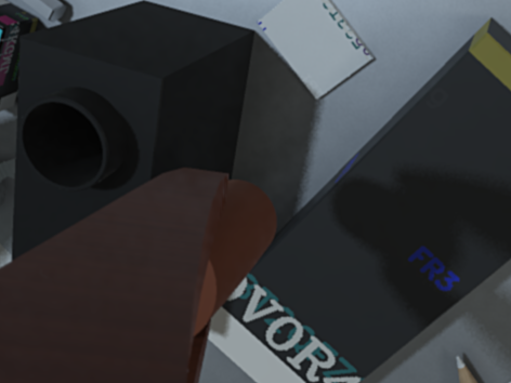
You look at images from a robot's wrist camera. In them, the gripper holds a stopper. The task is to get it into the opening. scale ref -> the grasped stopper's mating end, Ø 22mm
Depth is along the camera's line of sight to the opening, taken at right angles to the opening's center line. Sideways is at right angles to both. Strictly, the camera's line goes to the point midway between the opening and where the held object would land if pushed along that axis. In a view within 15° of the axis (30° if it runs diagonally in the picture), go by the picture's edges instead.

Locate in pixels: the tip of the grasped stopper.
[237, 219]

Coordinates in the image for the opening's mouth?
[62, 145]

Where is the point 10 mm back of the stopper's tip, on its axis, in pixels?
[220, 232]

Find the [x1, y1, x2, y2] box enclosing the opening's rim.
[22, 102, 103, 186]

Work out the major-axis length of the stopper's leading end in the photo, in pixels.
81 px

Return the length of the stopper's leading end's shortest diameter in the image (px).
75 px

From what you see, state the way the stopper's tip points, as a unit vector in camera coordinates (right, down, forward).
[0.18, -0.11, 0.98]

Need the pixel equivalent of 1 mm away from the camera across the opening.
3.2

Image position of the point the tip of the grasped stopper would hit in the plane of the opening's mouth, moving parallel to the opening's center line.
[243, 213]

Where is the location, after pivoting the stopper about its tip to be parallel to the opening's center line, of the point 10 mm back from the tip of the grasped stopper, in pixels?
[219, 240]

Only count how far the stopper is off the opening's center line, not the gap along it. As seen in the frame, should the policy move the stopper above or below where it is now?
Above

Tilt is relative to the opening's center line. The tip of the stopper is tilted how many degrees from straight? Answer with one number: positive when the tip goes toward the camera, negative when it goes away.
-8°

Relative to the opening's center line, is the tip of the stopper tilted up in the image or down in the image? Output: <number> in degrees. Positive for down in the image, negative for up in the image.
7

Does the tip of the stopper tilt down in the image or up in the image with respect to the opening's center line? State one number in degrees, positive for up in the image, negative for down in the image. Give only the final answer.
-7

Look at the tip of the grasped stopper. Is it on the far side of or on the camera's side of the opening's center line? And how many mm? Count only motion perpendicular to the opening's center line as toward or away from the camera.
camera's side, 28.9 mm

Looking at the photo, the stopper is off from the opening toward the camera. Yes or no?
Yes

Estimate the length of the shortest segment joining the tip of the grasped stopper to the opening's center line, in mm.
49.4 mm
